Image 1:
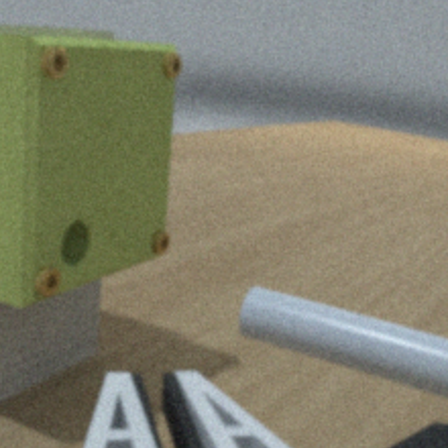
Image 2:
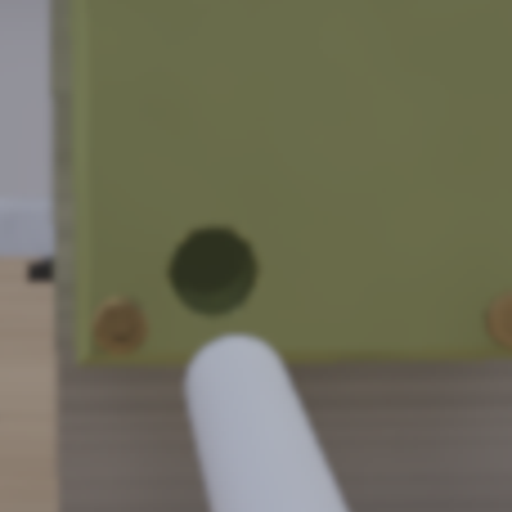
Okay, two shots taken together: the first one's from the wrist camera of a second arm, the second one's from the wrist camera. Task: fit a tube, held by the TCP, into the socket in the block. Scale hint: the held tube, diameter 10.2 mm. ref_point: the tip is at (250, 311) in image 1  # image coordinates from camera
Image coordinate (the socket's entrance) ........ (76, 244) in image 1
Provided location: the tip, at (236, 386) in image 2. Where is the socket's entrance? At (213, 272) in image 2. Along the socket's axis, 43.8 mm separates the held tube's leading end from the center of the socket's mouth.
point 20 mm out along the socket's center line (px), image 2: (223, 300)
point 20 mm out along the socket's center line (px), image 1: (151, 262)
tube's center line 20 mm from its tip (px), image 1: (343, 338)
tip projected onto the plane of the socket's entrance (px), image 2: (211, 311)
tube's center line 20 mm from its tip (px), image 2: (250, 431)
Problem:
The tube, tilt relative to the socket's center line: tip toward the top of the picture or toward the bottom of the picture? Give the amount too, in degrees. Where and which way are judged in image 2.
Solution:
0.0°
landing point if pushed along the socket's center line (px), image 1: (75, 264)
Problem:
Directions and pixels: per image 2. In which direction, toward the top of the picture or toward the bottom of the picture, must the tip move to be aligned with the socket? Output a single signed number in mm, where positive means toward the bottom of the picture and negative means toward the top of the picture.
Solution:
-4.7
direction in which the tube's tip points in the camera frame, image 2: [0.01, -0.33, 0.94]
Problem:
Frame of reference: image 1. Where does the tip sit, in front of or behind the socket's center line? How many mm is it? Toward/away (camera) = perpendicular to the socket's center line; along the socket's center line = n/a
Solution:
1.4 mm behind
